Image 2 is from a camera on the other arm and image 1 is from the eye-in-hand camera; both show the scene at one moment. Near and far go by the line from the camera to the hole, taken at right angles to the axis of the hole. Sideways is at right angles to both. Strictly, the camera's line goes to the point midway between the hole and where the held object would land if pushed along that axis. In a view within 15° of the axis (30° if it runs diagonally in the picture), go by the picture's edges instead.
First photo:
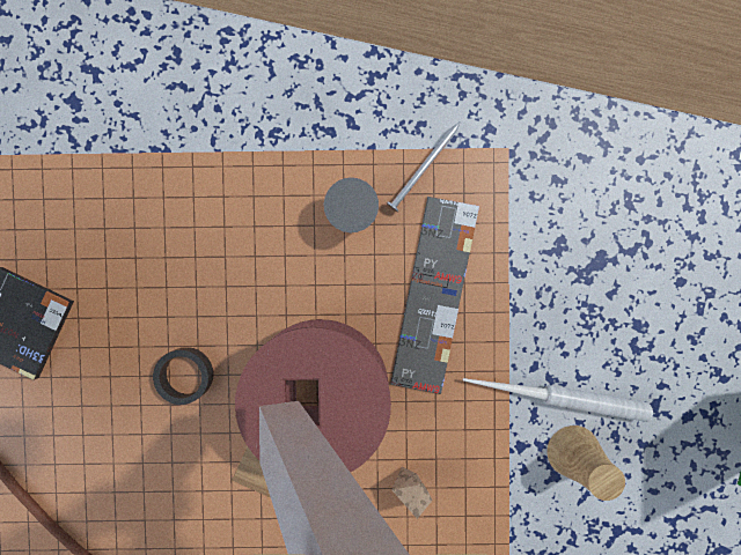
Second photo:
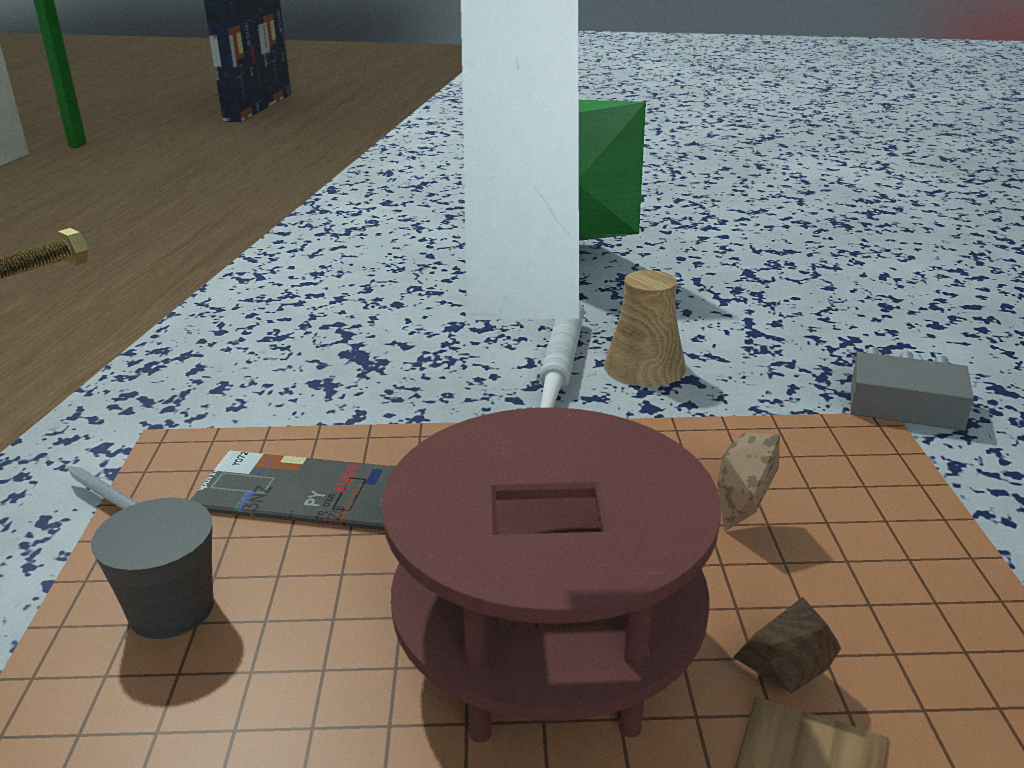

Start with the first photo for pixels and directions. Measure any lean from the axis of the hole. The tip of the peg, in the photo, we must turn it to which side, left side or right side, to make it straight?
right

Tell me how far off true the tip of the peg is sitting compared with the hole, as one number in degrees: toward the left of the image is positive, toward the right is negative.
20°

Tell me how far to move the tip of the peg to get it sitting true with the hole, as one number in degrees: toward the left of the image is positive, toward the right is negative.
-20°

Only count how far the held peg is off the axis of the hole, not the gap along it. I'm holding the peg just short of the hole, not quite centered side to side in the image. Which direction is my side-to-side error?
Leftward.

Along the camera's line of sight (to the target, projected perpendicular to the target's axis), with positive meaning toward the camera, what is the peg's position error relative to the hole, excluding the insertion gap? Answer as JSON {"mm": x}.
{"mm": 4.5}

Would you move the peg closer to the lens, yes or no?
No

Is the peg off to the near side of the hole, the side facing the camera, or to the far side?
near
